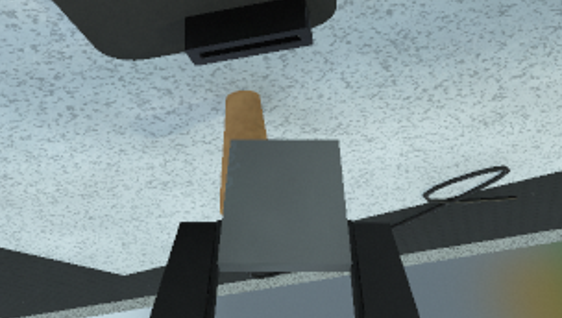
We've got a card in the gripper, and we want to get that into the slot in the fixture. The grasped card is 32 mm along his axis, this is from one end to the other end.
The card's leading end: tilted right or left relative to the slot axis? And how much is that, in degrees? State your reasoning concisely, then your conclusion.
Leading end at [284, 142]
30 mm back along its center line: [284, 259]
If it were straight, that would be at [299, 292]
The difference has a component of 12.5 px left
At about 5.32 px/mm, that's 12.5 / 5.32 = 2.3 mm
Its back end leans asin(2.3 / 30) = 4° that way, so its leading end points right
Answer: 4° right

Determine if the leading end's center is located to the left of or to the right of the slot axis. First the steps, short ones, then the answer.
Leading end at [284, 142], slot at [249, 47]
Gap along the axis ≈ 25.4 mm
Pushed straight in, it lands at [274, 42]
Its miss has a component of 25.3 px right
Scale that way ≈ 4.06 px/mm
Offset = 25.3 / 4.06 = 6.2 mm
Answer: right

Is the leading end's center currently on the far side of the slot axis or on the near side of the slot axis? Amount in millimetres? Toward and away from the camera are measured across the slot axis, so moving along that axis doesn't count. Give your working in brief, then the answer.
Leading end at [284, 142], slot at [249, 47]
Gap along the axis ≈ 25.4 mm
Pushed straight in, it lands at [274, 42]
Its miss has a component of 2.8 px to the near side
Scale that way ≈ 1.99 px/mm
Offset = 2.8 / 1.99 = 1.4 mm
Answer: 1.4 mm to the near side

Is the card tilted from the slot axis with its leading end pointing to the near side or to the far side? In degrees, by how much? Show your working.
If it were straight, the card would be seen about 69° from end-on
It's seen about 42° from end-on
Its back end leans 69 - 42 = 27° to the near side, so its leading end points to the far side
Answer: 27° to the far side

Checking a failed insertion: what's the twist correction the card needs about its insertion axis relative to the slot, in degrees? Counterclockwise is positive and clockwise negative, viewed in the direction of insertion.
12°

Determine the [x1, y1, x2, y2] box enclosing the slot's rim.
[199, 35, 300, 59]

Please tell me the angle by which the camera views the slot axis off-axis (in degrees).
61
